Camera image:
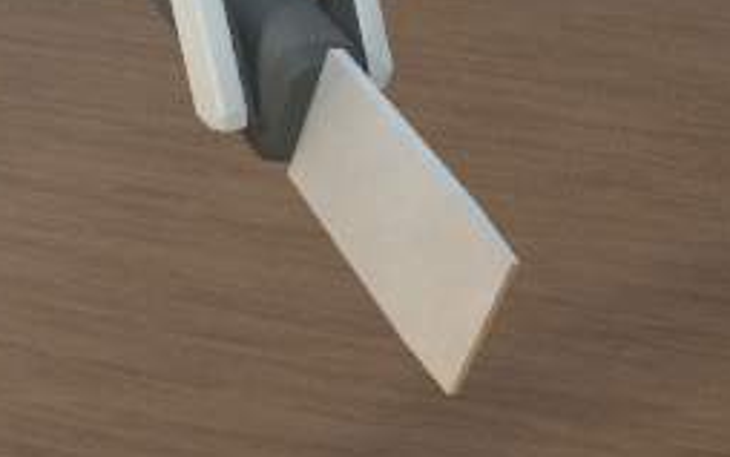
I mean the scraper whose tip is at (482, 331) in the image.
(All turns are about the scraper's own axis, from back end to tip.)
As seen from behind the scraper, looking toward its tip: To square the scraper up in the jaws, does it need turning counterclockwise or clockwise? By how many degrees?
16 degrees clockwise
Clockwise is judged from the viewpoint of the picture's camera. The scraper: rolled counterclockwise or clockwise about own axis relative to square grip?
Clockwise
